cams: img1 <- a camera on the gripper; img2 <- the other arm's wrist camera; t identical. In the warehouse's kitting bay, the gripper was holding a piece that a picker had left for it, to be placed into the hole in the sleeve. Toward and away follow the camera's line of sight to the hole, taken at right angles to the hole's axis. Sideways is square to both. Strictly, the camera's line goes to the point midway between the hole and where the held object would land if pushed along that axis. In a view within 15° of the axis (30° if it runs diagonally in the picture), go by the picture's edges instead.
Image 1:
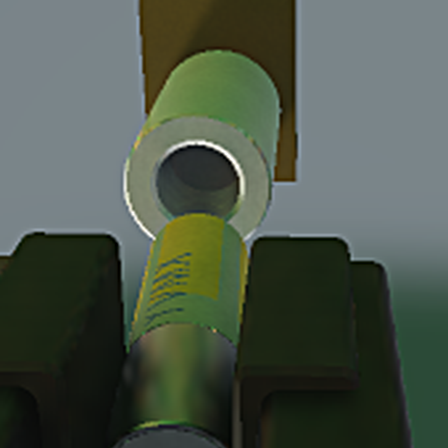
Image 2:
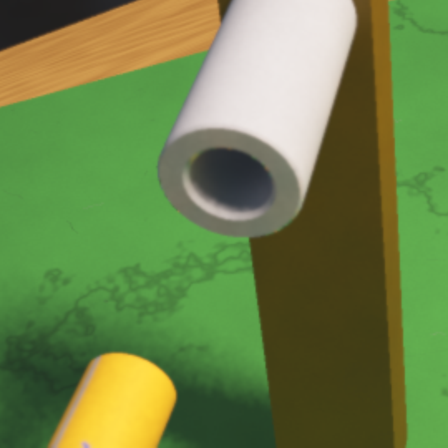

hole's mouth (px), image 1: (197, 186)
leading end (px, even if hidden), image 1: (199, 258)
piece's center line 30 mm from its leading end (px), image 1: (182, 392)
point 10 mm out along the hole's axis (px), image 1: (190, 211)
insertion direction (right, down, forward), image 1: [0.00, -0.42, 0.91]
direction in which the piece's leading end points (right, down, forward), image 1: [-0.05, -0.42, 0.91]
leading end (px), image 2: (131, 383)
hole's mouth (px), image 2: (229, 184)
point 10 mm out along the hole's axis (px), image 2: (208, 238)
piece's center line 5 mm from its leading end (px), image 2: (114, 420)
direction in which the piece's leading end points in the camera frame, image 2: [0.19, -0.53, 0.83]
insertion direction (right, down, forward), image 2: [0.14, -0.53, 0.84]
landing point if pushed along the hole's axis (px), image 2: (207, 194)
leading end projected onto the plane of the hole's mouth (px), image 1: (221, 171)
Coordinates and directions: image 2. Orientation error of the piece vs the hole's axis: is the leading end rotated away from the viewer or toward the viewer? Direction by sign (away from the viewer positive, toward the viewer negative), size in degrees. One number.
-1.2
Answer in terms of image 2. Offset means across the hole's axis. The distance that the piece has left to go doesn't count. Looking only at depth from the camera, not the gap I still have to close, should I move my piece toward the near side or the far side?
Toward the near side.
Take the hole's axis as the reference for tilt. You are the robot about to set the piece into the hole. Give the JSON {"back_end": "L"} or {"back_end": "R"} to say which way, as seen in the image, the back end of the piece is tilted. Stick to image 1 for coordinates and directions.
{"back_end": "R"}
